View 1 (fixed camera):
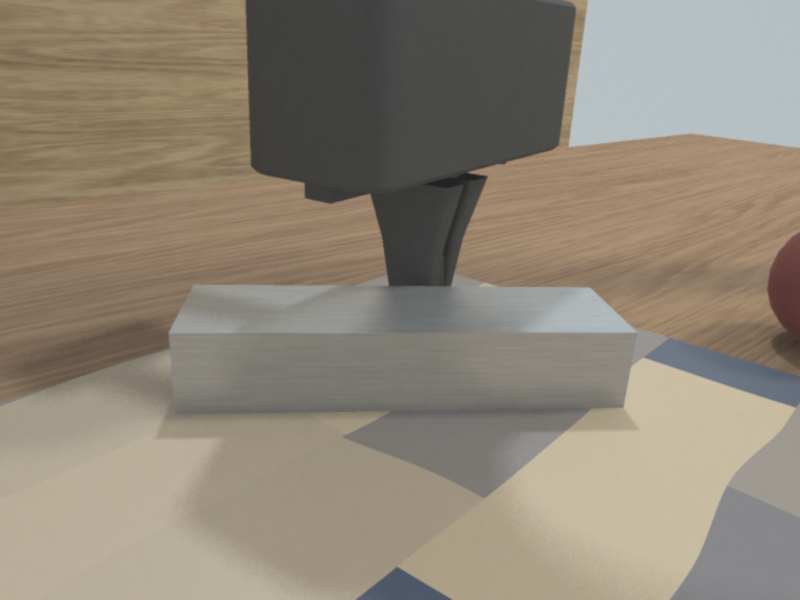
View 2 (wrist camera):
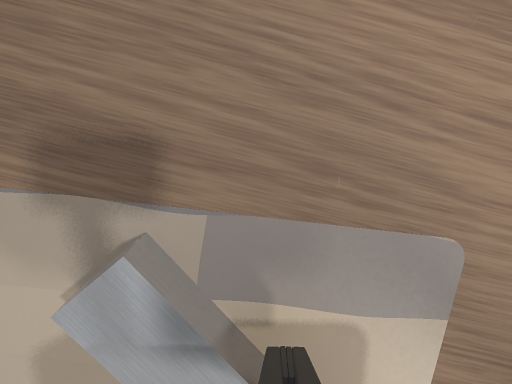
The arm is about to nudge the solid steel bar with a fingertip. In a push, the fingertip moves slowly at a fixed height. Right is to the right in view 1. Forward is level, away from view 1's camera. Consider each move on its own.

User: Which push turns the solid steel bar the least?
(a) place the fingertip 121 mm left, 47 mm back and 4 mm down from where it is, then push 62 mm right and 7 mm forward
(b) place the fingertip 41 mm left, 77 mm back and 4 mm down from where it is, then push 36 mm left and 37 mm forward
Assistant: (a)

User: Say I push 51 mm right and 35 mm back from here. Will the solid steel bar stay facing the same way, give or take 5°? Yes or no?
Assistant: No

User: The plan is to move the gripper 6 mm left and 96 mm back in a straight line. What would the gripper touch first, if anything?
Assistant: The solid steel bar

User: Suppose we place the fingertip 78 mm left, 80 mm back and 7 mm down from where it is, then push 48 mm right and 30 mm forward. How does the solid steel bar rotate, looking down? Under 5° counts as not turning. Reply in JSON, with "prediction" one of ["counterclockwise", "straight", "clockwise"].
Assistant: {"prediction": "clockwise"}

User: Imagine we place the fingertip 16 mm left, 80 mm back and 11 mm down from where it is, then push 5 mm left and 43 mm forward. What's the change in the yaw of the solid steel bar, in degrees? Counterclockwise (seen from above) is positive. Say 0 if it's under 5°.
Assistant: -26

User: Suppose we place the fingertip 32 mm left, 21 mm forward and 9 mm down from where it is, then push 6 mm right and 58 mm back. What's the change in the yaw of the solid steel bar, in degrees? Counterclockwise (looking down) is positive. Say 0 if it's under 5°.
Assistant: 26

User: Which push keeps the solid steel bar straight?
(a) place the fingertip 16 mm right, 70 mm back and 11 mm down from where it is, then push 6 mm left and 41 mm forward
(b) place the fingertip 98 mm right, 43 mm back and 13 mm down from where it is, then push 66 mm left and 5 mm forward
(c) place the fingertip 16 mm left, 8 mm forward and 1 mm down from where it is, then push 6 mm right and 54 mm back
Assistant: (b)

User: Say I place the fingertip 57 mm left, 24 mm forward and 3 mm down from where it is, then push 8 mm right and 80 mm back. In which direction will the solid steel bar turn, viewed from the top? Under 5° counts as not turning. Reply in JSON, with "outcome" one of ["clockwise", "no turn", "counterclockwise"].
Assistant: {"outcome": "counterclockwise"}
